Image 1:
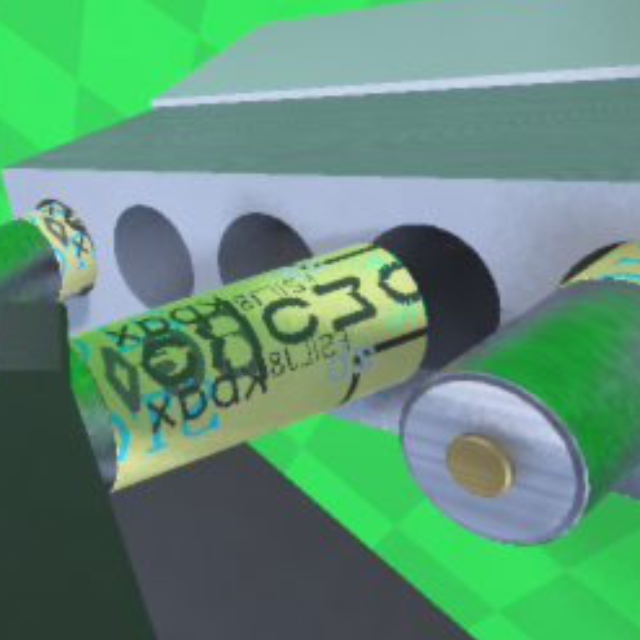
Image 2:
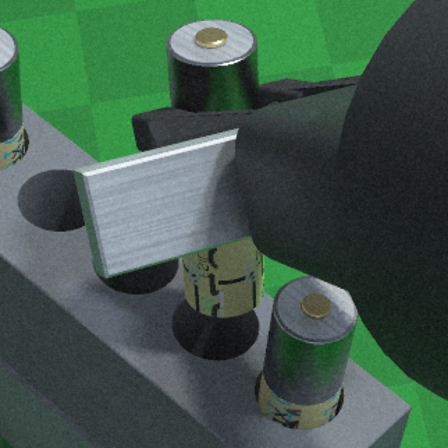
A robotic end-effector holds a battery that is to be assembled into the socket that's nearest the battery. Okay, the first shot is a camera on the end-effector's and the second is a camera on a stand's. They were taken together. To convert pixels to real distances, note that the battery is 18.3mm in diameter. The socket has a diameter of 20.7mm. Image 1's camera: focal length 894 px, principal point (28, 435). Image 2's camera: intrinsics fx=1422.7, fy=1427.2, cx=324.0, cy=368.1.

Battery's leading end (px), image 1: (374, 314)
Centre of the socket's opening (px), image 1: (423, 299)
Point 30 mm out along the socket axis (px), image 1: (270, 395)
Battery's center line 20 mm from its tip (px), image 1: (240, 361)
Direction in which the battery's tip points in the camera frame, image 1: [0.91, -0.32, 0.28]
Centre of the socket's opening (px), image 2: (215, 324)
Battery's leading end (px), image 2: (224, 292)
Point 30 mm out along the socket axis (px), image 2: (224, 241)
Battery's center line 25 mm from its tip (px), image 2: (220, 204)
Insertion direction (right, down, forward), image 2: [-0.13, 0.58, 0.80]
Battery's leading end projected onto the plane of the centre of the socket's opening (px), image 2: (221, 320)
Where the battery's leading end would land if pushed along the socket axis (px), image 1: (423, 284)
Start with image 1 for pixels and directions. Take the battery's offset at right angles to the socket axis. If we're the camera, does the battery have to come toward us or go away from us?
away from us
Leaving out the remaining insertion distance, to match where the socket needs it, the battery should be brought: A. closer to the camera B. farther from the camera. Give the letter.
B
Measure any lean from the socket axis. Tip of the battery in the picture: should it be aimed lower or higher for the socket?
higher
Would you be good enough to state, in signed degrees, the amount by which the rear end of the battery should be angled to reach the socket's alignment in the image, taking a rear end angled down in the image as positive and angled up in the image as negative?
+11°
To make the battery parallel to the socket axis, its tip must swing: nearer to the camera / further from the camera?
Further
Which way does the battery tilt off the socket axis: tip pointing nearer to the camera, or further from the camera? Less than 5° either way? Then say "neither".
Nearer
